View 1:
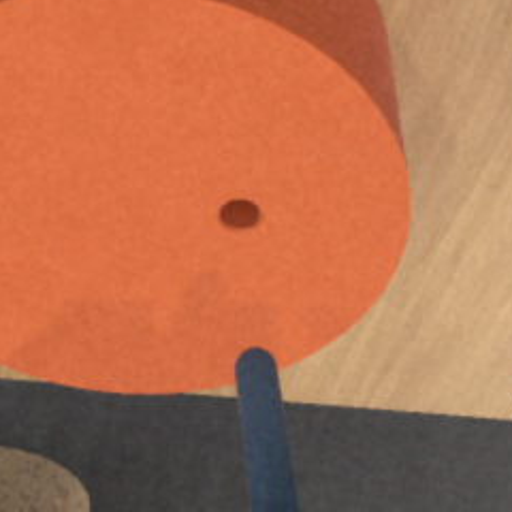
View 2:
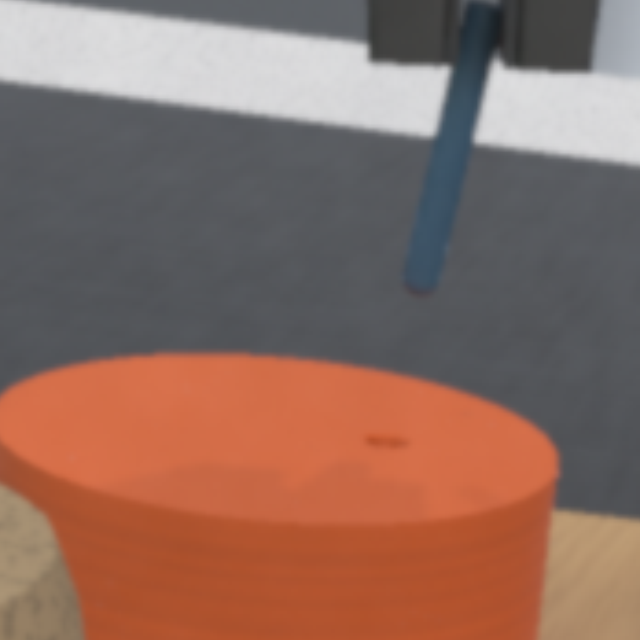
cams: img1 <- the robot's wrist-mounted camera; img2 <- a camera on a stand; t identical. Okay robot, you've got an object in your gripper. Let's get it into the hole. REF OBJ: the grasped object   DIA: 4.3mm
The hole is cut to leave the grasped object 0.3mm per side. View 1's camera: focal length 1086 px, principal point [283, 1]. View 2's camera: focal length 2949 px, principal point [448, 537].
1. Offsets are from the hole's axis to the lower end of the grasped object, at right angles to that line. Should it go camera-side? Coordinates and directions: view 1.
Yes.
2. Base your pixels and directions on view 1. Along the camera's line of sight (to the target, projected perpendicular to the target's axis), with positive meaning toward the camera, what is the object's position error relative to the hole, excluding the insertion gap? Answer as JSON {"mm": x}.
{"mm": -1.4}
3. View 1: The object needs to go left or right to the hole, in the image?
Left
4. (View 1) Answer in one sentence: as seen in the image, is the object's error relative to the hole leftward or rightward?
Its error is rightward.
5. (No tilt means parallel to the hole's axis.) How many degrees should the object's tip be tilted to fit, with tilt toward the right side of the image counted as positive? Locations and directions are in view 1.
8°
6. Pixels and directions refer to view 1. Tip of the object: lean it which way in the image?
Right
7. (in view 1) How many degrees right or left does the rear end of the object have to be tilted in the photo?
8° left.
